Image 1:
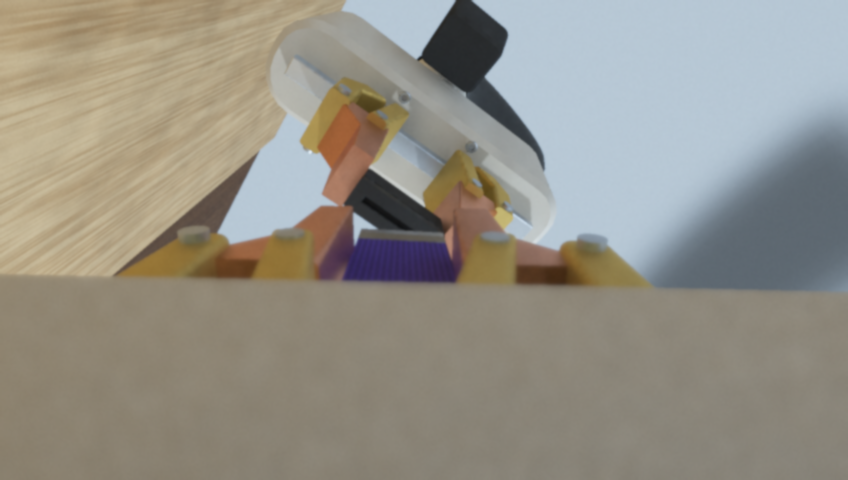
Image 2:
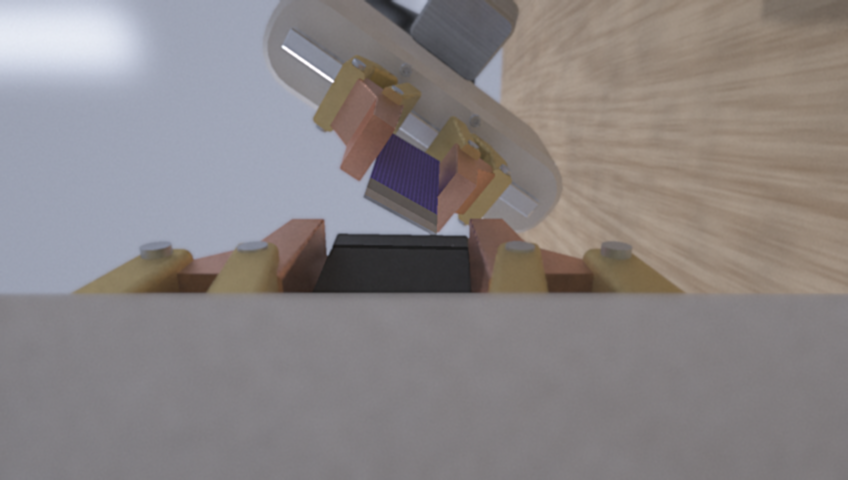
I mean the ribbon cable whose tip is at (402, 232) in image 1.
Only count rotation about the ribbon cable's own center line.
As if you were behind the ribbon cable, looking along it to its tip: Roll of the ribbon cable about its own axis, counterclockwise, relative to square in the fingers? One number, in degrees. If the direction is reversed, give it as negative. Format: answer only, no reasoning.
-3
